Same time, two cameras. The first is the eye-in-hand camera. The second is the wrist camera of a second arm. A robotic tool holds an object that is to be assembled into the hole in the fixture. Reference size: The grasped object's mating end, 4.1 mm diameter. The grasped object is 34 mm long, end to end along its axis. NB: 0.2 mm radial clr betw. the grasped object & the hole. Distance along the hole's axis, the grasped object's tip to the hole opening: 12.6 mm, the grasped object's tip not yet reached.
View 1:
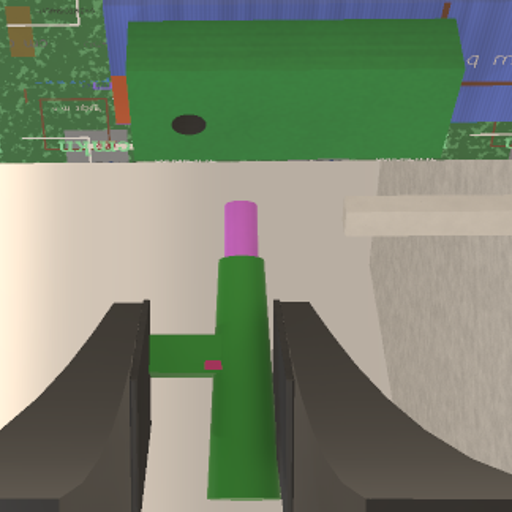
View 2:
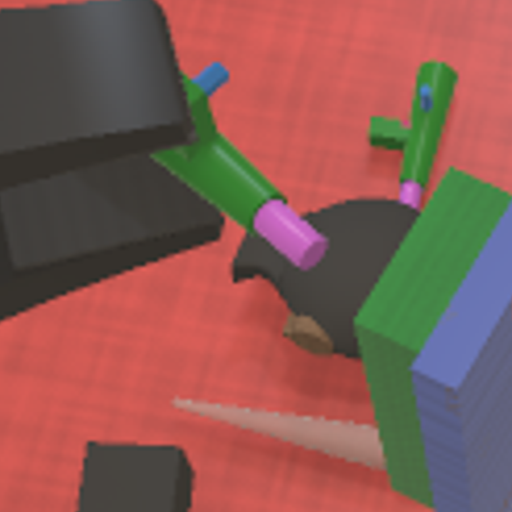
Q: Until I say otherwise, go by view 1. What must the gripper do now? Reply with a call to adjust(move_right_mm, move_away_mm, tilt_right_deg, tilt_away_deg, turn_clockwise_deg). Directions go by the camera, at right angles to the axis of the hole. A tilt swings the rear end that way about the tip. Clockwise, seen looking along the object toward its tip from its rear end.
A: adjust(-6.4, 0.5, 1, -16, 0)
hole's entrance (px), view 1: [188, 124]
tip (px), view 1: [240, 204]
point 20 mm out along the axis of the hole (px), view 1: [188, 261]
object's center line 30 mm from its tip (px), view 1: [243, 463]
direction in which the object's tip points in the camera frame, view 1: [0.00, -0.93, 0.38]
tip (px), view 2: [313, 254]
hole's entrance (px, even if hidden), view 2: [415, 269]
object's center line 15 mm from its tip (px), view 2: [215, 168]
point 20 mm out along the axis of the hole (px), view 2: [245, 188]
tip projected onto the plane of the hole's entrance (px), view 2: [418, 303]
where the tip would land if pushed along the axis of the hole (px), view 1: [238, 121]

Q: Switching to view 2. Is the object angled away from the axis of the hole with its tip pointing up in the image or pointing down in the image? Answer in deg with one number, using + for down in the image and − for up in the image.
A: 14.5

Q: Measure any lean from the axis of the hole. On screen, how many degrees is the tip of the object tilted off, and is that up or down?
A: 14.5°, down
